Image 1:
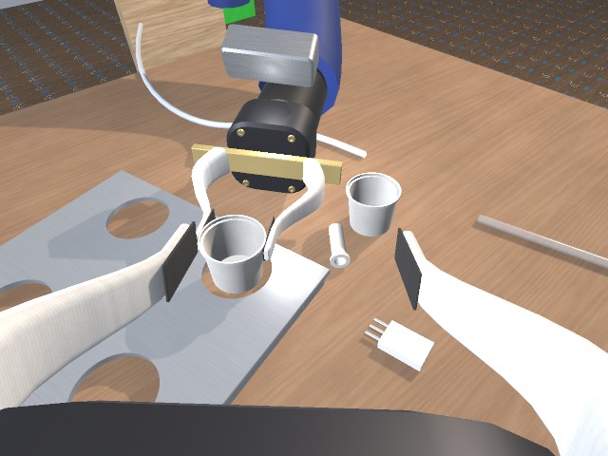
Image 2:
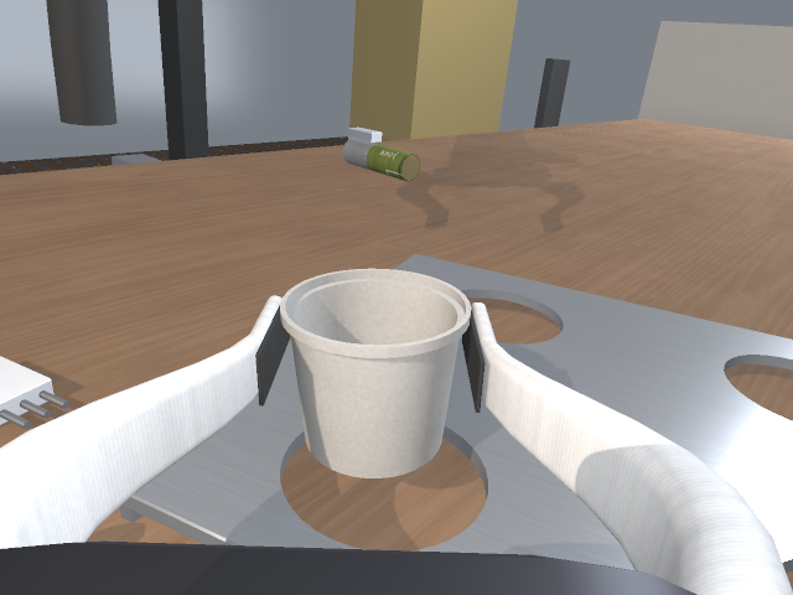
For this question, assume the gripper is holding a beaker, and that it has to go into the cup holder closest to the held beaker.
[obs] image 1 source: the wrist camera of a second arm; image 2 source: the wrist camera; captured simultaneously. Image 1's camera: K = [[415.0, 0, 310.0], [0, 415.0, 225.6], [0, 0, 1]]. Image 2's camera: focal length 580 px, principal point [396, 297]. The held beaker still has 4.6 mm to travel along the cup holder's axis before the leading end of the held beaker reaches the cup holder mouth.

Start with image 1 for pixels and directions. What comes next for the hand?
Swing the beaker's top 3 degrees to the left, pivoting on its leading end. Move the beaker 7 mm away from the viewer. Then slide it straight in.
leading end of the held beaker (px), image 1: [237, 273]
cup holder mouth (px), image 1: [237, 269]
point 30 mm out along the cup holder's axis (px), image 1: [229, 235]
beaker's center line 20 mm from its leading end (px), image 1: [234, 250]
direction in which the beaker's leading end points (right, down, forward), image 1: [-0.03, 0.71, 0.70]
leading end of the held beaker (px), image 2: [374, 431]
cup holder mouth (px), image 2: [385, 469]
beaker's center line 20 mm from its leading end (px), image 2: [375, 350]
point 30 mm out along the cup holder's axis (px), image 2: [397, 342]
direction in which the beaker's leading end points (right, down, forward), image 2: [-0.03, 0.92, 0.40]
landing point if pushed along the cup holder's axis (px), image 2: [372, 449]
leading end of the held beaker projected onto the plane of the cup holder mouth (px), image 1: [238, 278]
